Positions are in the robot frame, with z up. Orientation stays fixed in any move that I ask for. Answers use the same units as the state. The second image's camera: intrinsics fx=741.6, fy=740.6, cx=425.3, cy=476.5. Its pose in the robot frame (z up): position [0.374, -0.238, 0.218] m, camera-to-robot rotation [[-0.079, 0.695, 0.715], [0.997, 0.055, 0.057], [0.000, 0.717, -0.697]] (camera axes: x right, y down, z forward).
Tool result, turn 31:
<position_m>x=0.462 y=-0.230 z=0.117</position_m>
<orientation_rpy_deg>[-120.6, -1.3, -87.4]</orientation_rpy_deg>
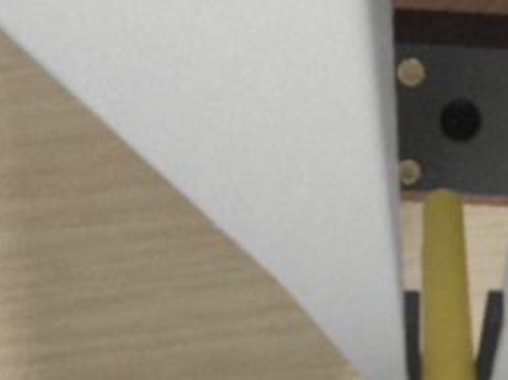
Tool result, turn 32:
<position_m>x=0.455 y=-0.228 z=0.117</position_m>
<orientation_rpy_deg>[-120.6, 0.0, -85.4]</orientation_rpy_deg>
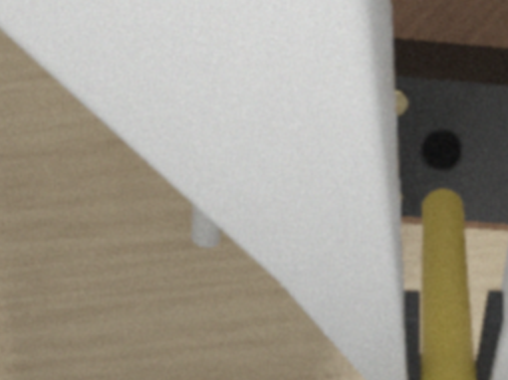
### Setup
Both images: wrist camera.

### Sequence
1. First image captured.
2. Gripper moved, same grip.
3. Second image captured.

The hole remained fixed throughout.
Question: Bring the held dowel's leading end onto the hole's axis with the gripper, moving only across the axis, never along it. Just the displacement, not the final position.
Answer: x=0.000 y=0.000 z=0.000

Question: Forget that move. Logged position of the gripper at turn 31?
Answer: x=0.462 y=-0.230 z=0.117

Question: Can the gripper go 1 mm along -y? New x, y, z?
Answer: x=0.455 y=-0.229 z=0.117
